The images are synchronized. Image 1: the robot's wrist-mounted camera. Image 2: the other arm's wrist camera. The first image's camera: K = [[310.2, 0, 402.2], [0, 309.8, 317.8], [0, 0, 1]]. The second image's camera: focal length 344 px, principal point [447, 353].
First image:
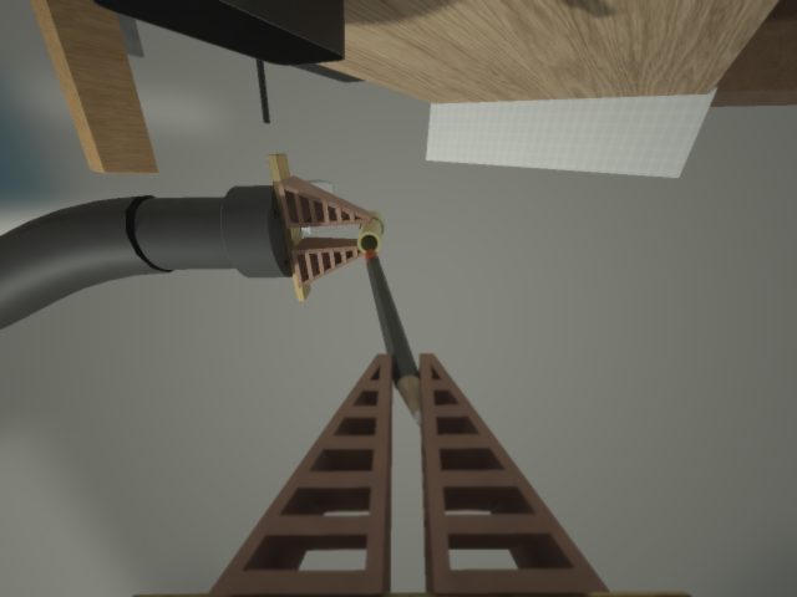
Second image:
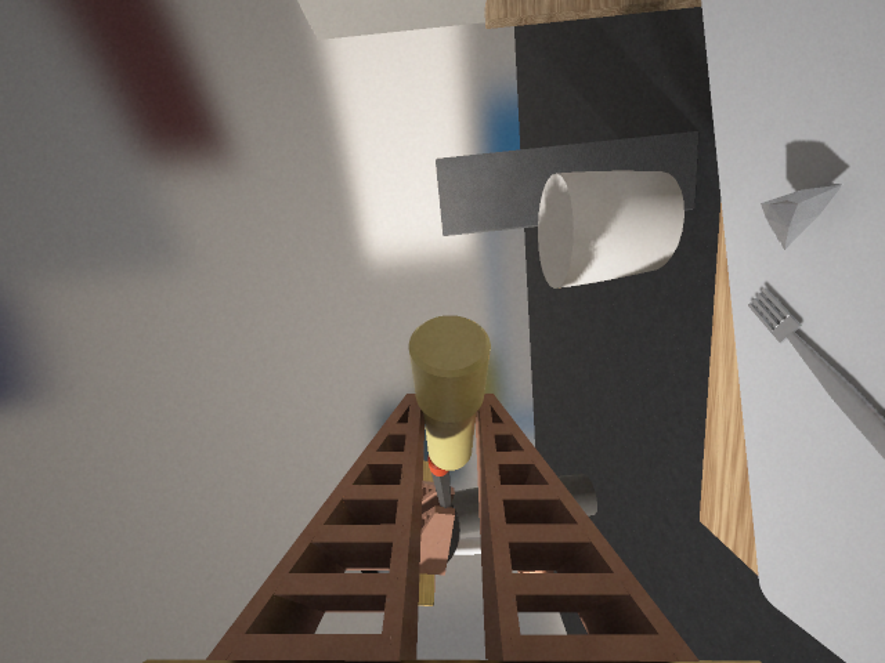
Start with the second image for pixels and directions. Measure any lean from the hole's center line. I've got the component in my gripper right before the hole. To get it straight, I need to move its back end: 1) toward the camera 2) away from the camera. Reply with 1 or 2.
1

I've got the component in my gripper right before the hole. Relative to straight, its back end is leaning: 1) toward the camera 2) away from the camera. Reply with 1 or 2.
2

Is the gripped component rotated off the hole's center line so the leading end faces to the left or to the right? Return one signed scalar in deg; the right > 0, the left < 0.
-1

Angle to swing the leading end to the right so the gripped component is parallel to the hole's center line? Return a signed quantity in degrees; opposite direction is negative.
1

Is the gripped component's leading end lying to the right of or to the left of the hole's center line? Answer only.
left
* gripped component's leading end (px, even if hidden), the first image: [370, 255]
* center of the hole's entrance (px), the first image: [369, 243]
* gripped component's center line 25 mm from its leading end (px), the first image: [375, 269]
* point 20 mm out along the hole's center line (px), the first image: [367, 253]
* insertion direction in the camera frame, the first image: [-0.04, -0.51, 0.86]
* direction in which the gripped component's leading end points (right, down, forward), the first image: [-0.18, -0.49, 0.85]
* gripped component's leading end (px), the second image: [438, 457]
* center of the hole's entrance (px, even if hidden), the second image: [450, 448]
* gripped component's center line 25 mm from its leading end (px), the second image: [440, 472]
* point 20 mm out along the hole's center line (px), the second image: [450, 469]
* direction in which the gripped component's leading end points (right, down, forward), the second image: [-0.02, -0.52, -0.85]
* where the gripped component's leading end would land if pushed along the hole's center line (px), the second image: [437, 445]
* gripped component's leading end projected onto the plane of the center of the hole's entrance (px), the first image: [371, 249]
